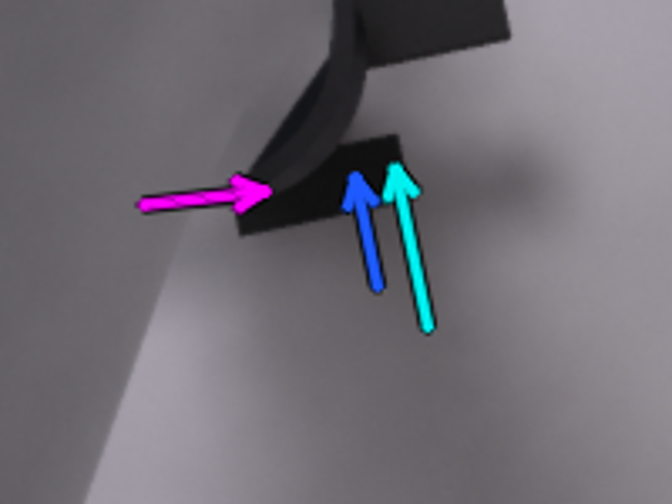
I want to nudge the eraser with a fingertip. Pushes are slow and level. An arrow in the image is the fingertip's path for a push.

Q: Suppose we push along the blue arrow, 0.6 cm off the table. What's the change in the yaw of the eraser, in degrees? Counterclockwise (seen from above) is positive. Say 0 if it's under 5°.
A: 26
